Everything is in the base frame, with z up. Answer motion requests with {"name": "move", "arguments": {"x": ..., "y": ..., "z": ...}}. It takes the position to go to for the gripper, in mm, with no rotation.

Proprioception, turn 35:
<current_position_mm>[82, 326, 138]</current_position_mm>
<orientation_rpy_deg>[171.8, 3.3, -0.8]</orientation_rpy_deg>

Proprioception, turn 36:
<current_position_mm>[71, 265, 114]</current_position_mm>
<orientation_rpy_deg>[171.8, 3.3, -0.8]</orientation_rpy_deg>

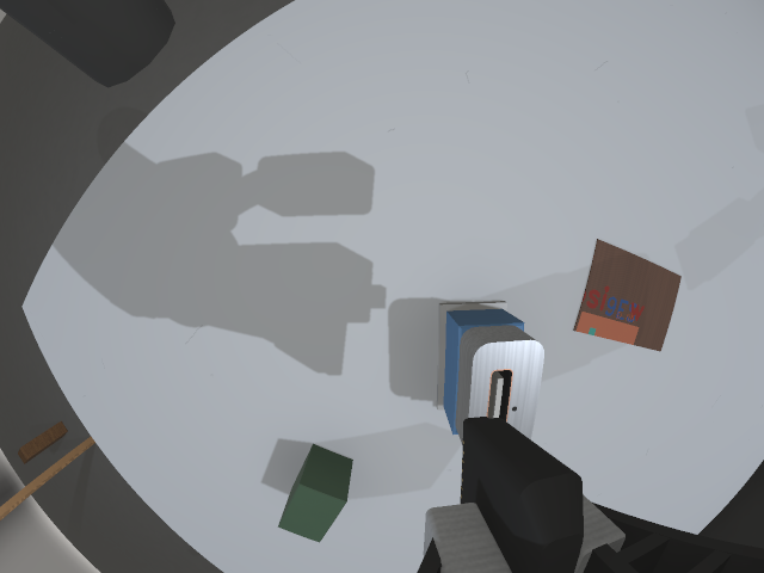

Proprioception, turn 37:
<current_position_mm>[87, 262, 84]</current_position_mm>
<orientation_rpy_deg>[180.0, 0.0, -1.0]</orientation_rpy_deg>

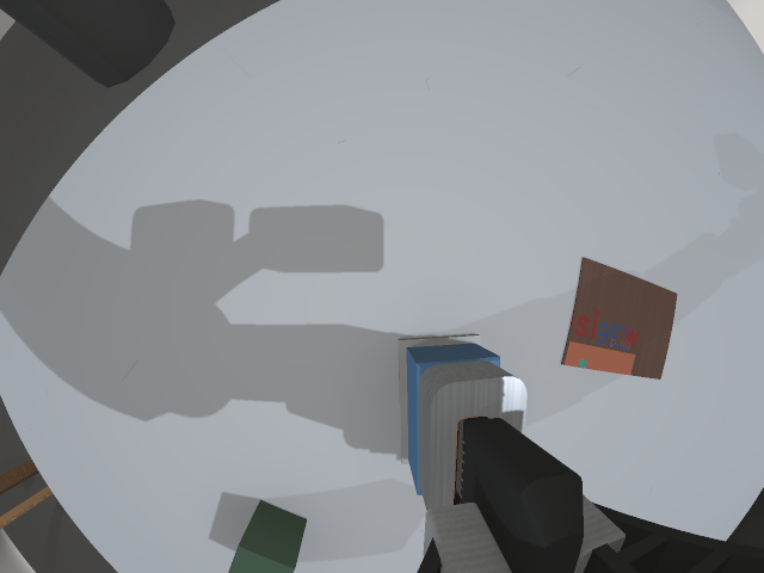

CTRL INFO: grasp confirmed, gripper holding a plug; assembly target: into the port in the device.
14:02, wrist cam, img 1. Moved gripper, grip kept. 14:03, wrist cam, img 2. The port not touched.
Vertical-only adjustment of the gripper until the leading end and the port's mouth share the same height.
{"name": "move", "arguments": {"x": 87, "y": 262, "z": 79}}
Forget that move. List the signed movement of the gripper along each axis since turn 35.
[5, -64, -54]
